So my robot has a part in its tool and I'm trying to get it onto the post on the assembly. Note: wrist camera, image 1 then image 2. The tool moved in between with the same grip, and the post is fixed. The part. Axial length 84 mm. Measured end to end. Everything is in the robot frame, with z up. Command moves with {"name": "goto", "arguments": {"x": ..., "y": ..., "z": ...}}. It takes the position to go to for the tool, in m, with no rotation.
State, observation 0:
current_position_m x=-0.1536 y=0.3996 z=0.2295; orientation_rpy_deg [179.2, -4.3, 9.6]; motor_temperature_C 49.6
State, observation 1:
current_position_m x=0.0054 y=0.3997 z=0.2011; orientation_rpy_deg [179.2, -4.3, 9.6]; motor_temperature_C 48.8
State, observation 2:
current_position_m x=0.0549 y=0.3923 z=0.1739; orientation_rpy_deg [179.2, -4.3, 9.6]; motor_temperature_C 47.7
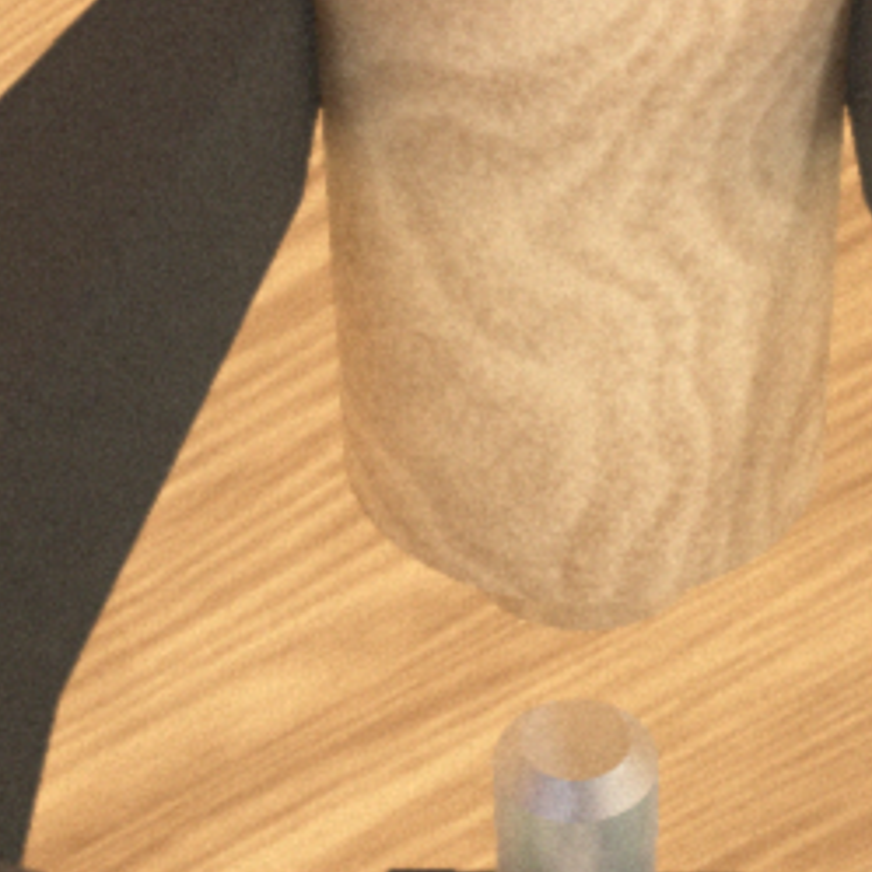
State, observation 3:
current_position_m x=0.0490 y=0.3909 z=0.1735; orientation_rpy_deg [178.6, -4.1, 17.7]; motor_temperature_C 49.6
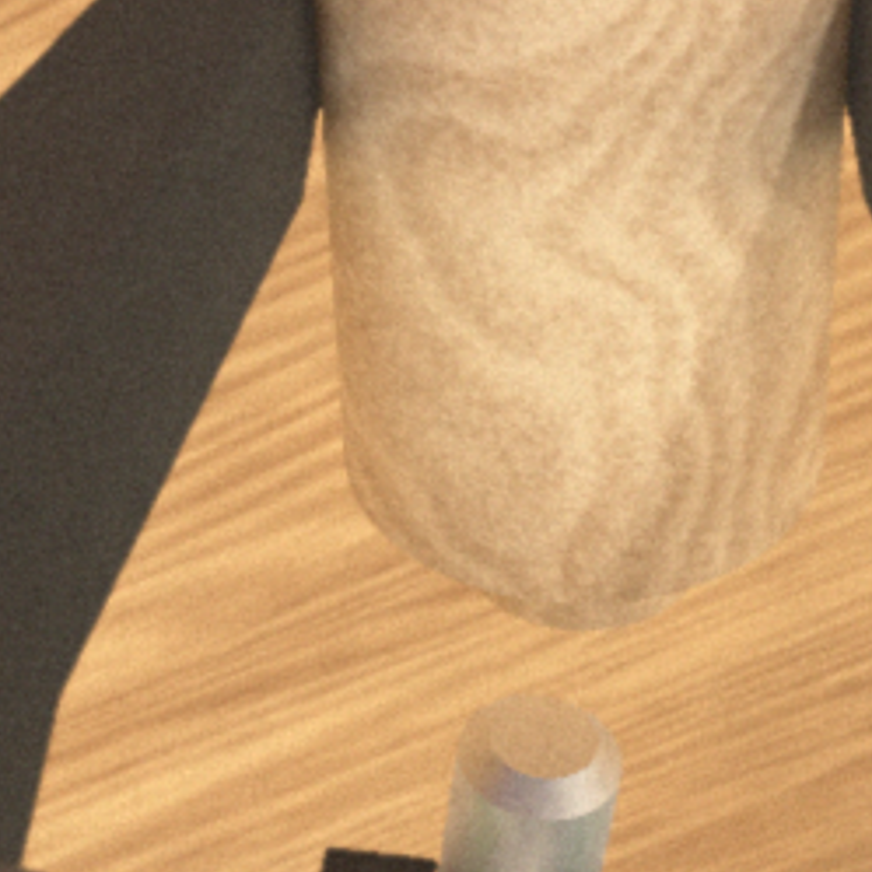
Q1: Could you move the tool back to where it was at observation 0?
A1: {"name": "goto", "arguments": {"x": -0.1536, "y": 0.3996, "z": 0.2295}}
